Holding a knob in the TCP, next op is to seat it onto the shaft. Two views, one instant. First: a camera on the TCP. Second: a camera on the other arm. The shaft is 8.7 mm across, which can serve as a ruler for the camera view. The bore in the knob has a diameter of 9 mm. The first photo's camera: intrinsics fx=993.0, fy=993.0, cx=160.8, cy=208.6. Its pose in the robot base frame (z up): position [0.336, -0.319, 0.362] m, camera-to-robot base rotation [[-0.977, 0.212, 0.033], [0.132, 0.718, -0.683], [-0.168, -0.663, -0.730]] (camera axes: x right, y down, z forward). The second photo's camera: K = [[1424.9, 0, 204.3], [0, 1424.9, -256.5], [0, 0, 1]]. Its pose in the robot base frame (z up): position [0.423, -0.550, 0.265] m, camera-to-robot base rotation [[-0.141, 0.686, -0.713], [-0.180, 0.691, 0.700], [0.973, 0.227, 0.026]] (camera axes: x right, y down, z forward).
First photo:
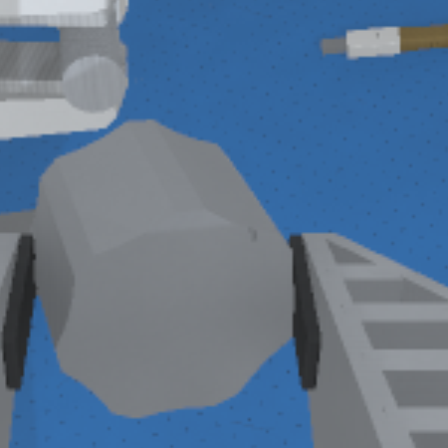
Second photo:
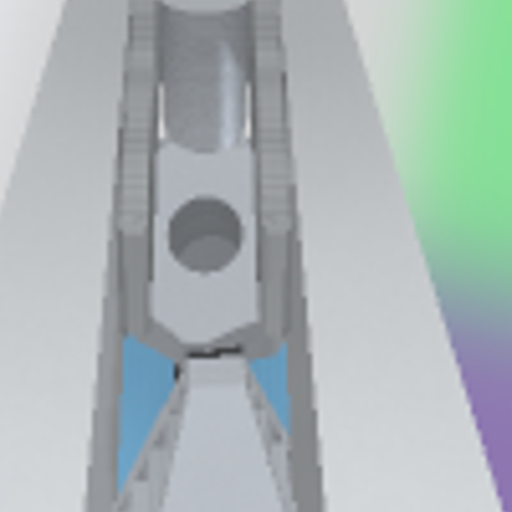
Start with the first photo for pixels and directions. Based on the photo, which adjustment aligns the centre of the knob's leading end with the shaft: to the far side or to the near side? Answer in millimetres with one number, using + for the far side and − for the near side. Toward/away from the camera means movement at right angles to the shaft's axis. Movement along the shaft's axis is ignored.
0.0

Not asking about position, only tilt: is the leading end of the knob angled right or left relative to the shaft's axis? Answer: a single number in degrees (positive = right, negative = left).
-10.2

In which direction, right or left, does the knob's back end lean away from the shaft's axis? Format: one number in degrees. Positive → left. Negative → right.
-10.2

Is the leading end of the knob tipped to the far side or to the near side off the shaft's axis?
Far side

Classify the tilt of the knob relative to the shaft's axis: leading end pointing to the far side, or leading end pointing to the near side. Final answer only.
Far side

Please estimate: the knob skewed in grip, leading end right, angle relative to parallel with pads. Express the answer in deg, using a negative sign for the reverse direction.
-15.7

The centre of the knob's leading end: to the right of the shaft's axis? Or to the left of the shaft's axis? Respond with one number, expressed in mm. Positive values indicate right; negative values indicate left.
3.0

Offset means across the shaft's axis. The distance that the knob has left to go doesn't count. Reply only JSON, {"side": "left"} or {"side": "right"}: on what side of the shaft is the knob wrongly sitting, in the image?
{"side": "right"}
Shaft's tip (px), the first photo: (94, 84)
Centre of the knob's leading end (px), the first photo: (134, 219)
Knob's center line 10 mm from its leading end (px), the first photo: (159, 271)
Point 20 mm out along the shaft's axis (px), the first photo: (101, 167)
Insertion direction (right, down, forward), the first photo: [-0.10, -0.59, 0.80]
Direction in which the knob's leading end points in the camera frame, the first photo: [-0.27, -0.51, 0.81]
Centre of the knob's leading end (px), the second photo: (205, 234)
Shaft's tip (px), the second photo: (204, 115)
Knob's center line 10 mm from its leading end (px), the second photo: (209, 259)
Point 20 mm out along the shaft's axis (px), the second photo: (204, 212)
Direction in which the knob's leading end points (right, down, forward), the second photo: [-0.05, -0.59, -0.81]
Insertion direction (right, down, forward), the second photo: [0.00, -0.72, -0.69]
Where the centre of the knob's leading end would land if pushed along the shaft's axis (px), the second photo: (205, 89)
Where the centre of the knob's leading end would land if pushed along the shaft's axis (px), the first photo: (116, 82)
